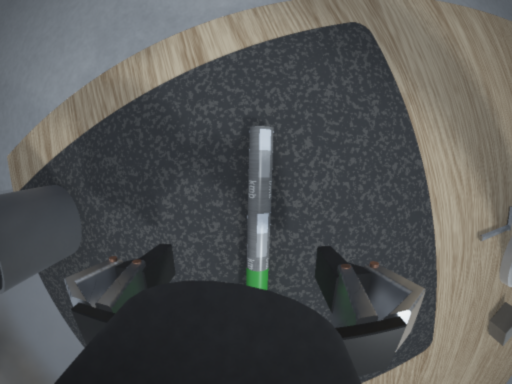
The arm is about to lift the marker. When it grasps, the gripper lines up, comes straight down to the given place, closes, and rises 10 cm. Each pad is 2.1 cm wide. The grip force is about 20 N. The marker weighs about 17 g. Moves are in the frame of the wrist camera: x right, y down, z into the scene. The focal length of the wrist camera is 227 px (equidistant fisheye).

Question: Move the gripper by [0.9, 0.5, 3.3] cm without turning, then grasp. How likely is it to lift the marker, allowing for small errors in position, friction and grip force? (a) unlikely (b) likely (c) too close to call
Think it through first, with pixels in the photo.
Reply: Open fingertips: [200, 254] and [316, 255]
Their height above the table: 0.7 cm
Way in: clear.
The fingers overlap it by 1.0 cm from their tips.
Width at the pads: 1.6 cm
Once gripped, the pads press on it head-on.
Weight: about 17 g
Center of mass: [258, 229], 2.4 cm horizontally from the middle of where it's gripped
The pads can hold that.
Answer: b
